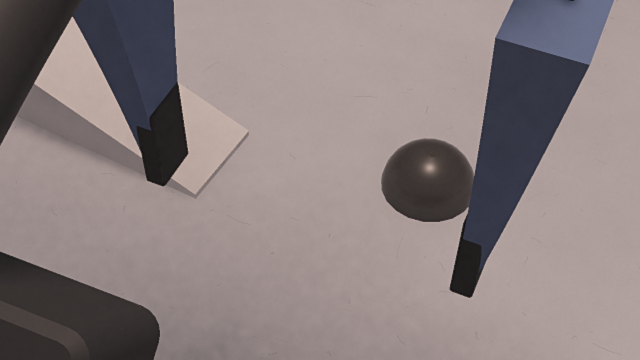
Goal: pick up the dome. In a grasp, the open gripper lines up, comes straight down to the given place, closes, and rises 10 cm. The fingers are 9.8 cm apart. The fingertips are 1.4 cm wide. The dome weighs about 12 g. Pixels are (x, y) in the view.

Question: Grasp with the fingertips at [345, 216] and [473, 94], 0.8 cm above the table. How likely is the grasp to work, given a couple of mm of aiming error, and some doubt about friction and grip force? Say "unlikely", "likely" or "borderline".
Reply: borderline
